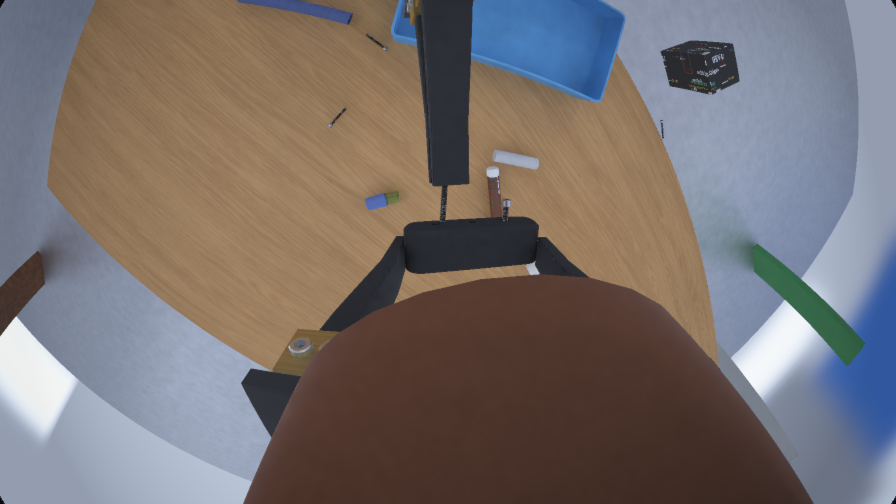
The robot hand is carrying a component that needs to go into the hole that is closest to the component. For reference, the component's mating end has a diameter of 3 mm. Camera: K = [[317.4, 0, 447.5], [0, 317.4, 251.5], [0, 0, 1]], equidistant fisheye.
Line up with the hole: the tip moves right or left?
Left
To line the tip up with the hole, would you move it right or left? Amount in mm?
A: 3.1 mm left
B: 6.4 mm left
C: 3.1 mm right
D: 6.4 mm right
A
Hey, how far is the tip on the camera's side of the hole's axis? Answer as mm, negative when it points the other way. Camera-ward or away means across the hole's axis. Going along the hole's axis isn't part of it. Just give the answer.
-0.6
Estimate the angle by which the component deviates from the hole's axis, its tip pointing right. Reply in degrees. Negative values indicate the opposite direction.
-4
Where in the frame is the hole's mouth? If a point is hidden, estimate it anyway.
[435, 223]
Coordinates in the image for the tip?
[442, 221]
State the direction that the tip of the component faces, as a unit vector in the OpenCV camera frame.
[-0.07, 0.93, 0.36]
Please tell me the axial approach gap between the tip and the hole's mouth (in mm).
0.9 mm
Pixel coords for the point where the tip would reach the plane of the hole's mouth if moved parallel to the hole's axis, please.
[442, 223]
